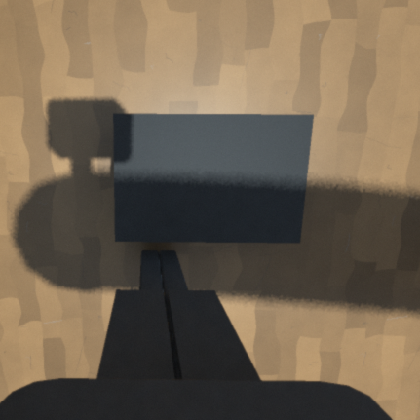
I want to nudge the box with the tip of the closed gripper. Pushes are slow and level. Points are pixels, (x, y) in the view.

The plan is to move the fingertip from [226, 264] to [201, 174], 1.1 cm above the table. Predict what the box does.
It slides along with almost no turn.
